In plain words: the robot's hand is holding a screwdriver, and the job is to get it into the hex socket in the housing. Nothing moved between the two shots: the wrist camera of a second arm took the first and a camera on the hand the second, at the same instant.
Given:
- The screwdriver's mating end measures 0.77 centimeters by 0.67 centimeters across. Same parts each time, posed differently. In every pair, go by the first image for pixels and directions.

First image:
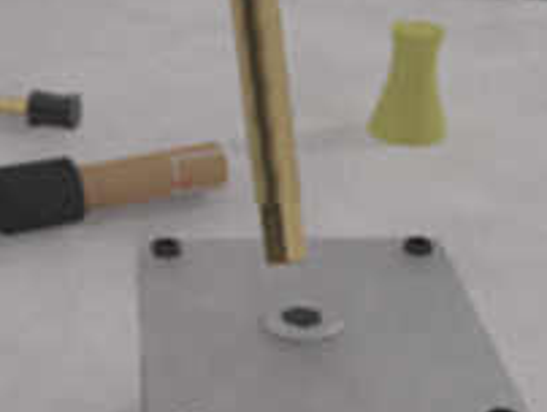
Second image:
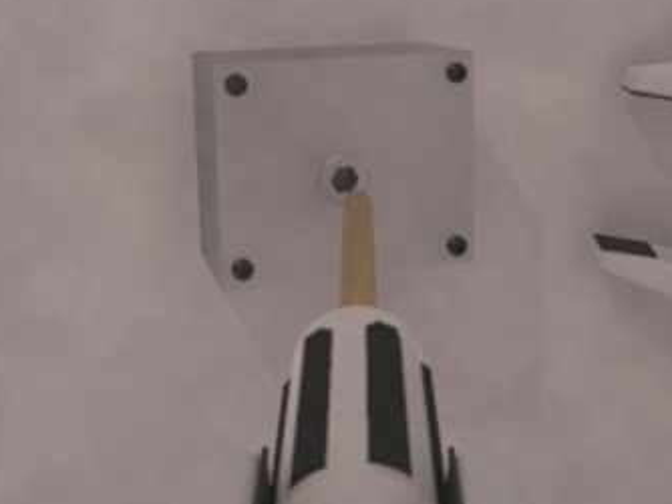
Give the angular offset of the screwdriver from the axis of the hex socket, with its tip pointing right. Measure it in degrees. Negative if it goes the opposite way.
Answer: +10
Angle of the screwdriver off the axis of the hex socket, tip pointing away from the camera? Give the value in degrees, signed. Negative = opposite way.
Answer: -16
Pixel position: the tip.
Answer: (286, 261)
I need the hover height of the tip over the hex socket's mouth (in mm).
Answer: 10.6

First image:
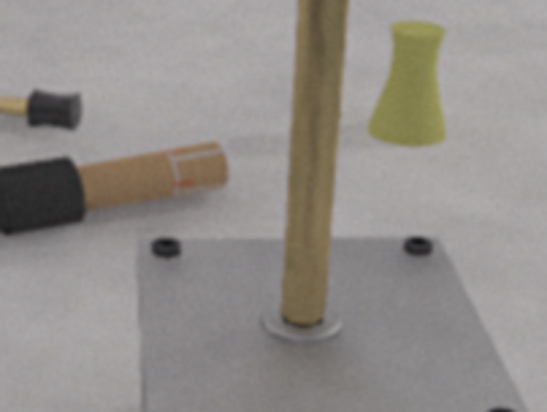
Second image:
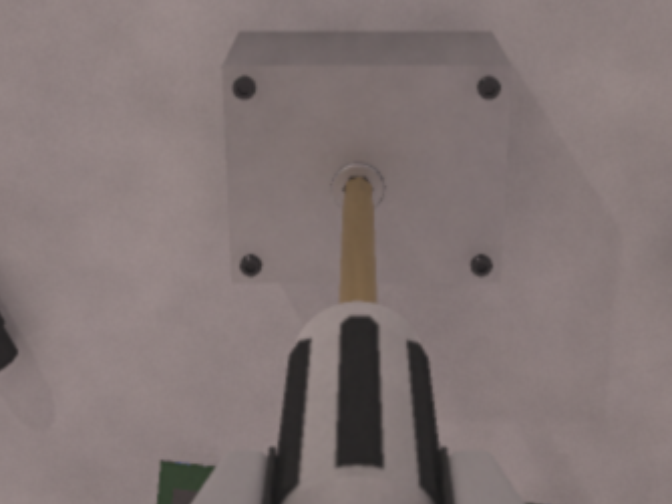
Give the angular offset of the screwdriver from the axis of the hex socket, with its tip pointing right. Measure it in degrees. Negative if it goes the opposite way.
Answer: 0
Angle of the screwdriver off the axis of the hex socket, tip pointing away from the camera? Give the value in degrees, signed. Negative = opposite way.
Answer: 0
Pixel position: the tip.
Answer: (302, 316)
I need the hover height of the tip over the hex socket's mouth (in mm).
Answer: 0.2

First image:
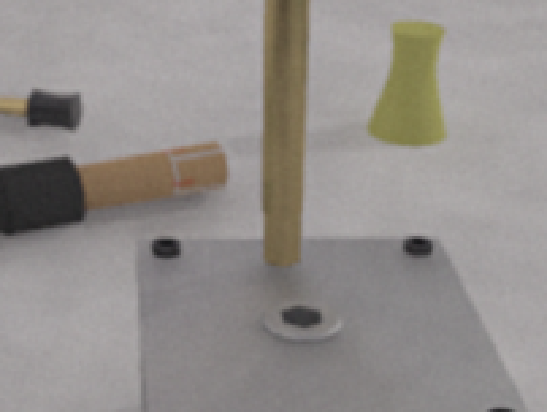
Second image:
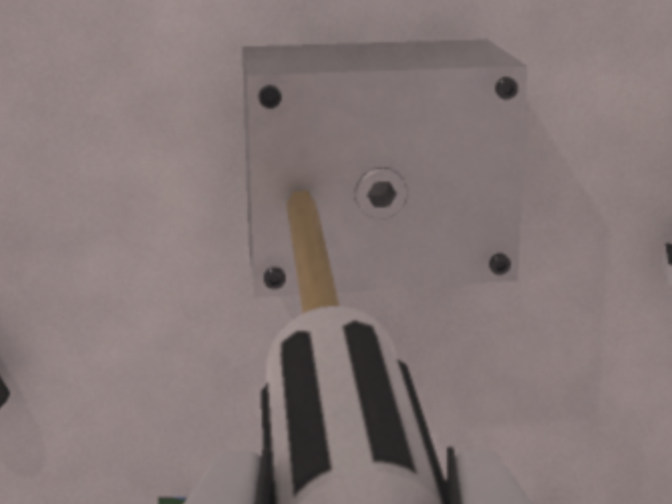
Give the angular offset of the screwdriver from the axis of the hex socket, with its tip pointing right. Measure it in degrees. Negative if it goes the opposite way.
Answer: +2
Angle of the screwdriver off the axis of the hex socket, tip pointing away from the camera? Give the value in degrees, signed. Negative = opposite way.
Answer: -1
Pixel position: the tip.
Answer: (281, 259)
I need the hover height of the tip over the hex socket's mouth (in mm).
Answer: 0.3
